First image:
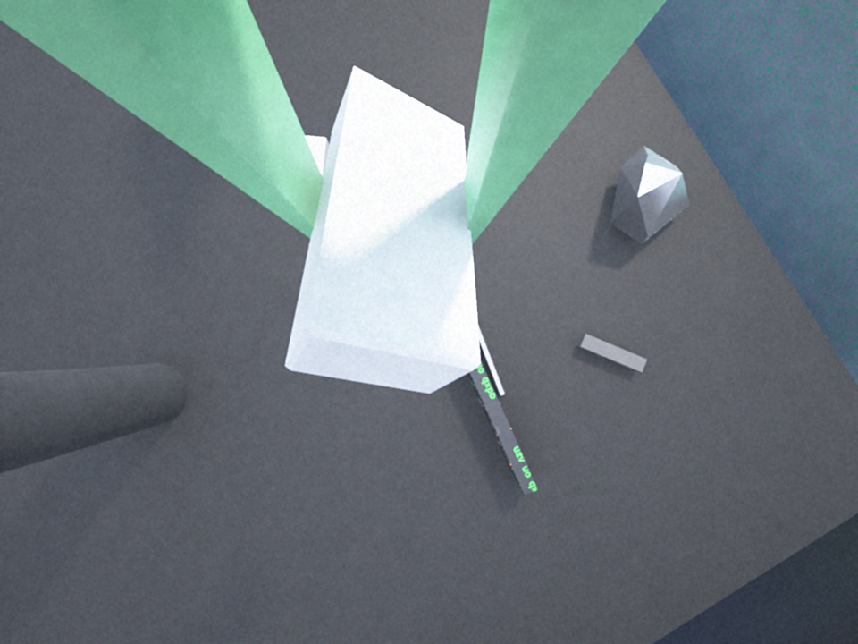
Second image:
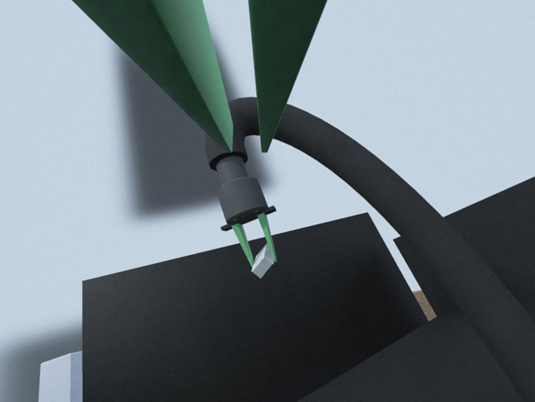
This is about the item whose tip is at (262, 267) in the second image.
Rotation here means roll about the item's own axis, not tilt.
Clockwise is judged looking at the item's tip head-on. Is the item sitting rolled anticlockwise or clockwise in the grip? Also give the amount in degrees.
29° anticlockwise
